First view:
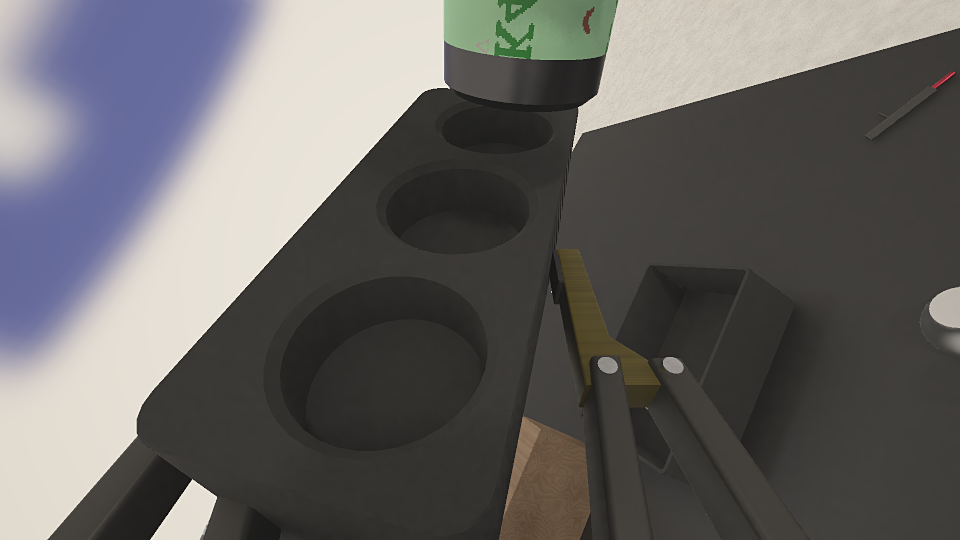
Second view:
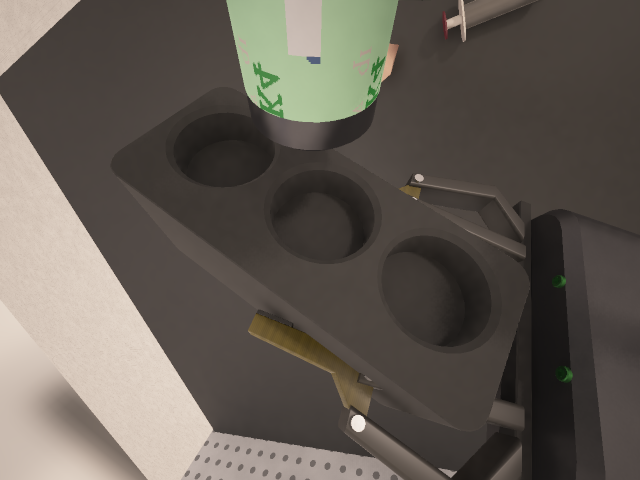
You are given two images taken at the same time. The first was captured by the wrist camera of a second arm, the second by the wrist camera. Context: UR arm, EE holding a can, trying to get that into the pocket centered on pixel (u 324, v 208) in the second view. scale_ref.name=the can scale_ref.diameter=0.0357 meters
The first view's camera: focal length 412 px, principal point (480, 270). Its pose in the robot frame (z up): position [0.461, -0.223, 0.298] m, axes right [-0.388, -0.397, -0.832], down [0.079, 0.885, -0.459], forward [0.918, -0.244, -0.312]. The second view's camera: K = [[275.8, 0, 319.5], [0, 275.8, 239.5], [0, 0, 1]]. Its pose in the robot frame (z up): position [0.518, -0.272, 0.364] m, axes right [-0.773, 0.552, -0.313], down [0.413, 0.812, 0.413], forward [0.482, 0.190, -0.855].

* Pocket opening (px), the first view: (457, 200)
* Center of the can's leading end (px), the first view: (519, 91)
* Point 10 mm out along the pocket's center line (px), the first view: (455, 164)
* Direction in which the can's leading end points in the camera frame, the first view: [-0.05, 0.79, 0.61]
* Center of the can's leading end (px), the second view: (312, 114)
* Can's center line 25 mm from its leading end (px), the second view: (312, 11)
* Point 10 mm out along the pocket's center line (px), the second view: (328, 191)
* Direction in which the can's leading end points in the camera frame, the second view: [-0.02, 0.52, 0.85]
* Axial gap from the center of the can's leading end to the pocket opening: 22 mm
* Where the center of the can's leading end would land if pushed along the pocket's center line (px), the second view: (307, 165)
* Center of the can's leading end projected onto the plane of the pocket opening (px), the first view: (514, 173)

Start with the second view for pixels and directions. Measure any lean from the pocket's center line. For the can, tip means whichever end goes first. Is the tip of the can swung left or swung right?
It's swung right.

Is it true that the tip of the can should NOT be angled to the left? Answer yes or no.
no

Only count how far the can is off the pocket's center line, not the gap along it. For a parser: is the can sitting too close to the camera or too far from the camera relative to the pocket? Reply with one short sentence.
It is too far from the camera.

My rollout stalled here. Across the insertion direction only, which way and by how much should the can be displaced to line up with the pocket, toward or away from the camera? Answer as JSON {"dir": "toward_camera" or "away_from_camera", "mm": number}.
{"dir": "toward_camera", "mm": 17}

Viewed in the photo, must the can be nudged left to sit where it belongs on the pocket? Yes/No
No

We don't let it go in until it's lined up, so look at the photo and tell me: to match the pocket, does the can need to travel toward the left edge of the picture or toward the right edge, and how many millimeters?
Toward the right edge, 9 mm

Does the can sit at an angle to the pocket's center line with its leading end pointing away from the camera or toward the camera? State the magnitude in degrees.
Toward, 5 deg

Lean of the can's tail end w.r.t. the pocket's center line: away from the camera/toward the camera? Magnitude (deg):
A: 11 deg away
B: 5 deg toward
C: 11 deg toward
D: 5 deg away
D

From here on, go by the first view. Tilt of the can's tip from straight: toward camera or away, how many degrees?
Toward, 7°

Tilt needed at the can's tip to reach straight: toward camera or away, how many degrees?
Away, 7°
